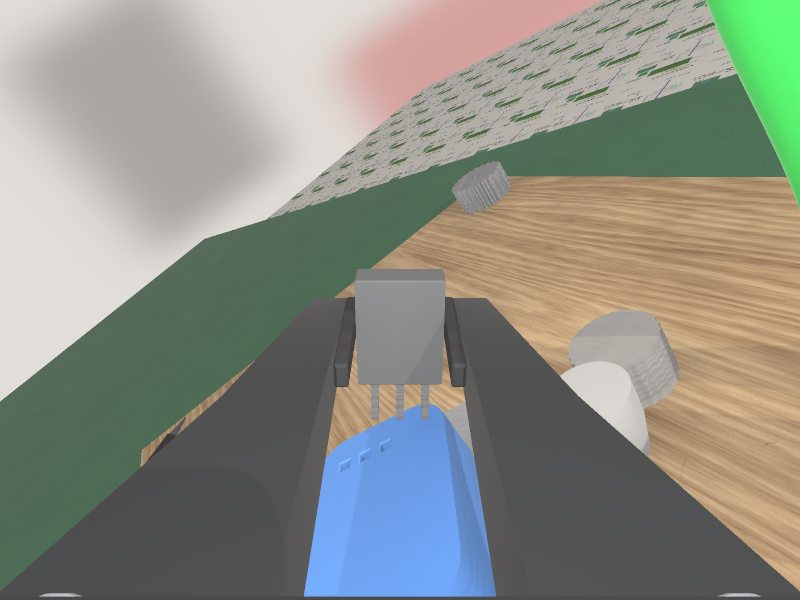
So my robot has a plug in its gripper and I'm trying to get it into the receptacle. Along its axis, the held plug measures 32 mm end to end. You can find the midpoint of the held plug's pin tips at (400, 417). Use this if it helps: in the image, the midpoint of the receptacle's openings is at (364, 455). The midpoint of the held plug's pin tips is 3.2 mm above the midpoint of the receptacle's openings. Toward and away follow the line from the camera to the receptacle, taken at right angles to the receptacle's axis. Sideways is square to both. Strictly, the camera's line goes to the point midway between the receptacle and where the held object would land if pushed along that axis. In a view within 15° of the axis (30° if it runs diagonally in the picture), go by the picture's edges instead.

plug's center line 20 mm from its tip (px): (400, 331)
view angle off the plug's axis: 54°
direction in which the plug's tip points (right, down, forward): [0.00, 0.91, 0.42]
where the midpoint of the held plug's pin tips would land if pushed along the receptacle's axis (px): (408, 427)

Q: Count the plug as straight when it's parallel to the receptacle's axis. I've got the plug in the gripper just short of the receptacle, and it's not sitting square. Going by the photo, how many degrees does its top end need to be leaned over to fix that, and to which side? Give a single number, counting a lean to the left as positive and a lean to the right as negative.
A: 29°
